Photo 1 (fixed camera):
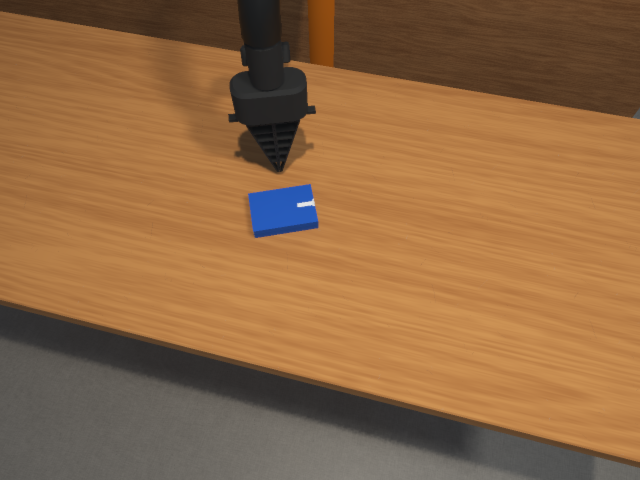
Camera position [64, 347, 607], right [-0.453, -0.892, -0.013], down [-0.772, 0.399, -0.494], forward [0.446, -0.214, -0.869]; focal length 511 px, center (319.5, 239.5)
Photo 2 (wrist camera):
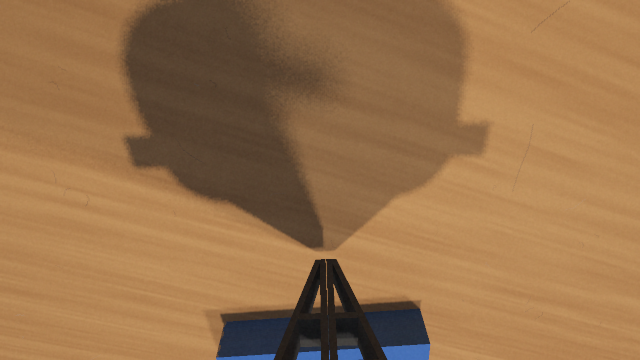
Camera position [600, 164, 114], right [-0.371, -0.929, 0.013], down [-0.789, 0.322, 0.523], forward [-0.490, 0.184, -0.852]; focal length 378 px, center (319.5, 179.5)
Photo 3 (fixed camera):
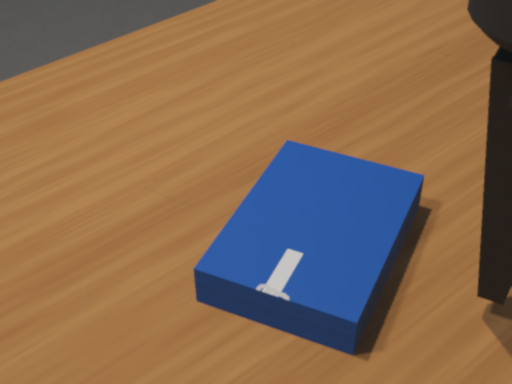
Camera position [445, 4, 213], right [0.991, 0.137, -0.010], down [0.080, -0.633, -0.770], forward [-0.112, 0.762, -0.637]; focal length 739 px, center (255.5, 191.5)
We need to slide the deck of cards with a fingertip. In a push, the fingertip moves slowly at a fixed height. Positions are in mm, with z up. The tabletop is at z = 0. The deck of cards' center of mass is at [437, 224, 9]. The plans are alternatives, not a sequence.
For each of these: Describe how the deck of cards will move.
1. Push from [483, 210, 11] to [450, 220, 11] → It slides along with almost no turn.
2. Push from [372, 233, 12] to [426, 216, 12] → It slides, and turns counterclockwise by about 10° (seen from above).
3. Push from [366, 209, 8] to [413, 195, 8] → It slides, and turns counterclockwise by about 20° (seen from above).
